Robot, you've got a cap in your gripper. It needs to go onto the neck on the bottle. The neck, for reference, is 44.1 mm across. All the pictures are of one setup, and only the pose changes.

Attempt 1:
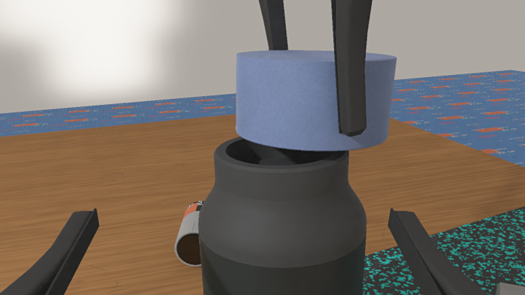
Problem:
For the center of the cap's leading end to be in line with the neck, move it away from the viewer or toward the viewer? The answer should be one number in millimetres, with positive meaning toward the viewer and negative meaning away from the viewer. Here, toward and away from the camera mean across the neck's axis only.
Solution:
5.3
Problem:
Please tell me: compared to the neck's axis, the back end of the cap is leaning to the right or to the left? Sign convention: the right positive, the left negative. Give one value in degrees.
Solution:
2.7
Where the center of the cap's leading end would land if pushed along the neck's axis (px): (310, 143)
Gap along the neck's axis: 4.0 mm

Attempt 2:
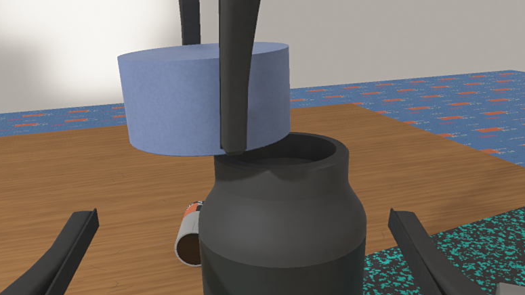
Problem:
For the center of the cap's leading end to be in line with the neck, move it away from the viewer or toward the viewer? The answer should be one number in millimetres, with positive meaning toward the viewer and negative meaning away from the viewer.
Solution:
-5.7
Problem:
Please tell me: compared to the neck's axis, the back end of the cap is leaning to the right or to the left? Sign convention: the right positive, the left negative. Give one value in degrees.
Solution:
-1.1
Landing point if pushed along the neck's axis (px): (212, 155)
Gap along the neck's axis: 7.6 mm

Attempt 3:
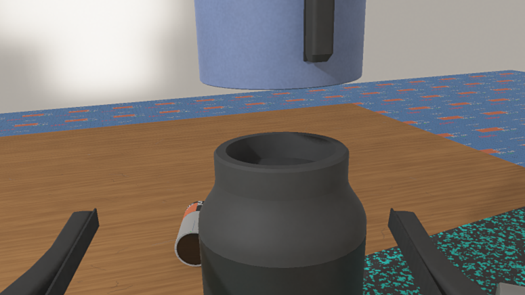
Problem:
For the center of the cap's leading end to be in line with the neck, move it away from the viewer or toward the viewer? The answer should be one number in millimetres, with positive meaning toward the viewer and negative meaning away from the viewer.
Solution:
0.0
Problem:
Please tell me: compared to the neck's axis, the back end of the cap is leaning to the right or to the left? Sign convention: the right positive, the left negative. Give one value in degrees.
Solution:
0.0
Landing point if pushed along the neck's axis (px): (280, 148)
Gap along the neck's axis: 23.0 mm
